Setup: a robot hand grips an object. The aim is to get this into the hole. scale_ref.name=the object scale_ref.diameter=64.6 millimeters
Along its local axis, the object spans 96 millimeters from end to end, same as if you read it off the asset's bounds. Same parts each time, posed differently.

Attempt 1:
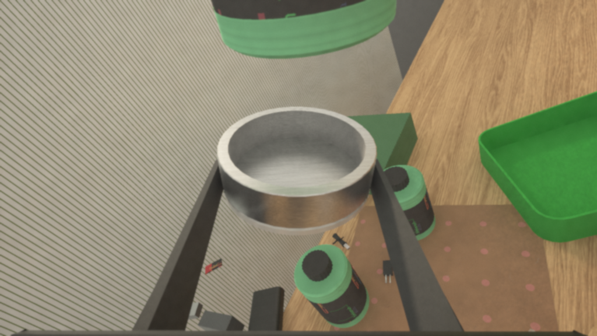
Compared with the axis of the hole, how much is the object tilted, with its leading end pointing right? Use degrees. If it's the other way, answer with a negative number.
8
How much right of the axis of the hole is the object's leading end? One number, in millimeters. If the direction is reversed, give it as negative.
3.6
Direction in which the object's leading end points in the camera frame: [0.14, 0.74, 0.65]
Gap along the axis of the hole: 52.3 mm

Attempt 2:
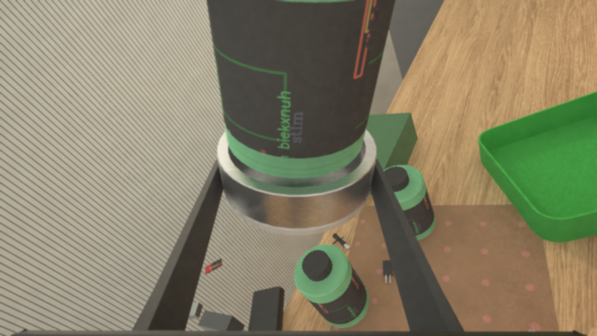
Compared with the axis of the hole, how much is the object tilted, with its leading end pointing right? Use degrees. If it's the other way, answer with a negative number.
-2
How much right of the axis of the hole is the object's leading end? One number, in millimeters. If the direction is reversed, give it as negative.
-0.9
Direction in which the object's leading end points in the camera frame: [-0.03, 0.73, 0.68]
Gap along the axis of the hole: 3.0 mm
